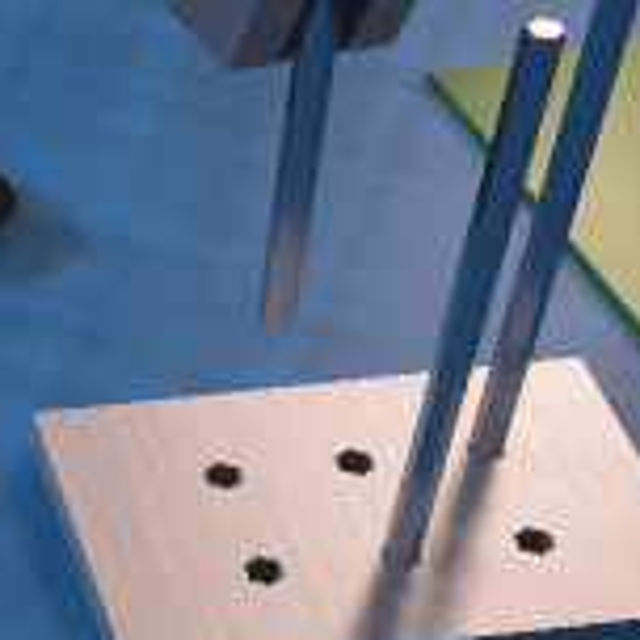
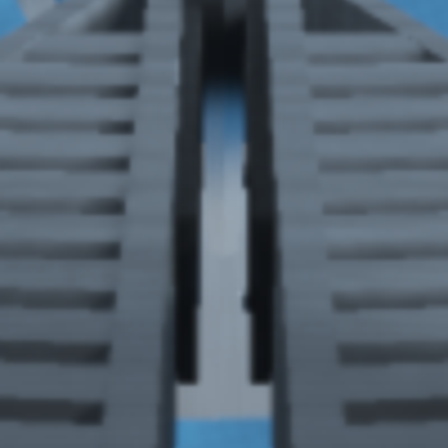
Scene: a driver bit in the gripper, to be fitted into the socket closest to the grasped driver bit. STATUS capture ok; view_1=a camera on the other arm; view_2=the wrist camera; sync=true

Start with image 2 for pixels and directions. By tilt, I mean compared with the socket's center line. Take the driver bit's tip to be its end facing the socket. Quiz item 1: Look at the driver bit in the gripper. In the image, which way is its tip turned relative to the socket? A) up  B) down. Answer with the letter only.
B
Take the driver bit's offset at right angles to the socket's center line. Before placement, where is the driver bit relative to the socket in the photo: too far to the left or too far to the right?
It's too far to the left.
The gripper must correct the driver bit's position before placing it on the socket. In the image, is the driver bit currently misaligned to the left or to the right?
To the left
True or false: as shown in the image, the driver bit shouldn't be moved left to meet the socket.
True
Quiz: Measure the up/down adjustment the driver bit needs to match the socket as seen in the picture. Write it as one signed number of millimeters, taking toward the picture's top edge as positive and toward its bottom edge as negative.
-1.0 mm
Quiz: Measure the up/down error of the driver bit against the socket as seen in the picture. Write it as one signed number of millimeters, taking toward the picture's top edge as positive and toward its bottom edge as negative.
+1.0 mm
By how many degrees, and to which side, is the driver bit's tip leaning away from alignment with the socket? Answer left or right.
6 degrees, left
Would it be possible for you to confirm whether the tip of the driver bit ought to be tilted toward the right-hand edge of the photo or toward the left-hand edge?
It ought to be tilted toward the right-hand edge.
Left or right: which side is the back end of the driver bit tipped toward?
Right
